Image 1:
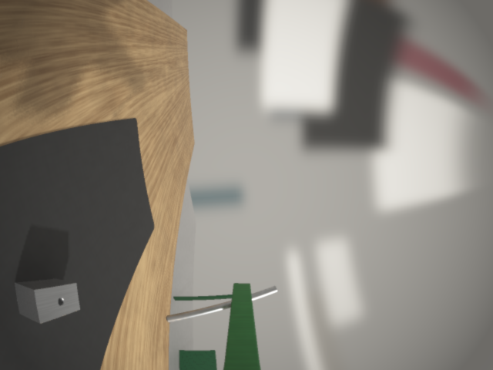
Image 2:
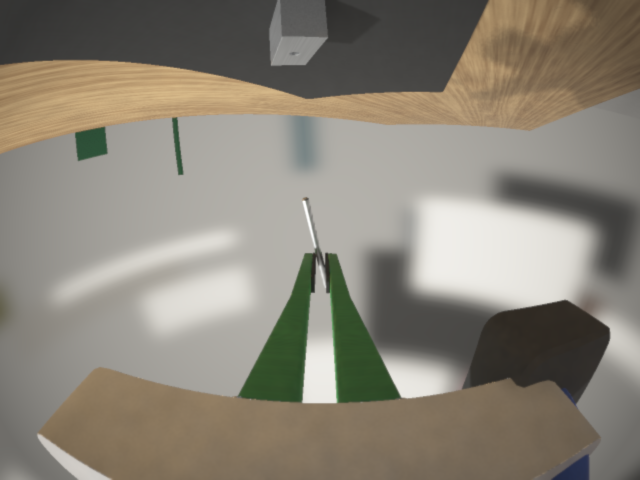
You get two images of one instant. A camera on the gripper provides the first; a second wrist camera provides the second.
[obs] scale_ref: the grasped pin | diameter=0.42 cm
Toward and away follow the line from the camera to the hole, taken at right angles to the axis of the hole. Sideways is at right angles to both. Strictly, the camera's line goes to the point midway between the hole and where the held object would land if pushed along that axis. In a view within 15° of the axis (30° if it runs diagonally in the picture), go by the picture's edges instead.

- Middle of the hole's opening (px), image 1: (61, 301)
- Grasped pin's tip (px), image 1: (166, 319)
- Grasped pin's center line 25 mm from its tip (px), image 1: (209, 309)
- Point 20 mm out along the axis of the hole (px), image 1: (80, 306)
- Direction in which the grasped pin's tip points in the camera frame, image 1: [-0.94, 0.20, -0.29]
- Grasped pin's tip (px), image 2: (304, 198)
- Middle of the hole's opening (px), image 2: (294, 53)
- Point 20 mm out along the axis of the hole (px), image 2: (296, 87)
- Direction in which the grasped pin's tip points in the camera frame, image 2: [-0.20, -0.84, -0.50]
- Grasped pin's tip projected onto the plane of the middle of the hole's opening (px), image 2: (294, 53)
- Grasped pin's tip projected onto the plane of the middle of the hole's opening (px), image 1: (60, 302)
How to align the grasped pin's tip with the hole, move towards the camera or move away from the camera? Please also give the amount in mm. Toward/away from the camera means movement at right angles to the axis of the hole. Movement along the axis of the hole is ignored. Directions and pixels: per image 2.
0.7 mm away
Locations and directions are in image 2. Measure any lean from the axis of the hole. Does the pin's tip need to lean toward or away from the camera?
It needs to lean away from the camera.
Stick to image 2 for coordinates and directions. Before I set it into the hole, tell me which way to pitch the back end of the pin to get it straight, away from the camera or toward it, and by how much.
Toward the camera by 9.9°
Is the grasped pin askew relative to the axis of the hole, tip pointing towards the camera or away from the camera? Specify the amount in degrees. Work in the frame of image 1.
3.6° towards
